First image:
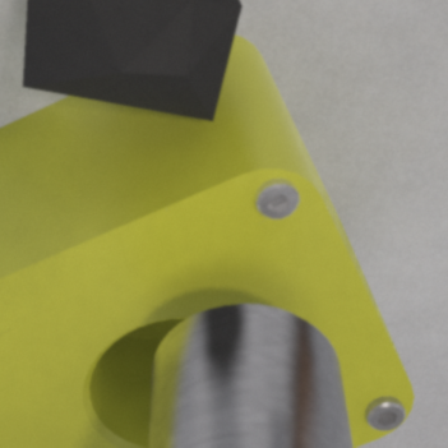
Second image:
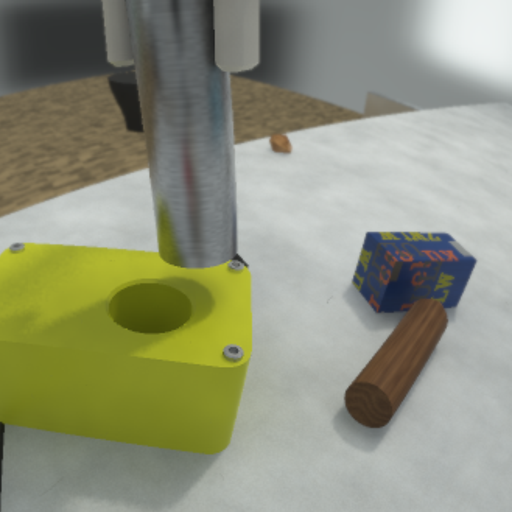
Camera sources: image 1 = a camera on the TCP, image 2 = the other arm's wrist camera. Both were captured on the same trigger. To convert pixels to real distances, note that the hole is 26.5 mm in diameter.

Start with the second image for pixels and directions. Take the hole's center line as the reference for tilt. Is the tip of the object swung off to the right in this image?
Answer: Yes.
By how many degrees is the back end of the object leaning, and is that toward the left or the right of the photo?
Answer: 7°, toward the left.
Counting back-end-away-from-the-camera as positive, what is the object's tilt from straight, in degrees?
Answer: 4 degrees
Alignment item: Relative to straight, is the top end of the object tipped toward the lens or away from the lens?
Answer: The top end is tipped 4° away from the lens.
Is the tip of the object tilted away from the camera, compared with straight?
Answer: No
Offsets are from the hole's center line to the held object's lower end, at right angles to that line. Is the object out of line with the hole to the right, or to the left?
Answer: right
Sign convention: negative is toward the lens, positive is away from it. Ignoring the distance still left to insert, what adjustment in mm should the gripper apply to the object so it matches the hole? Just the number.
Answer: -11
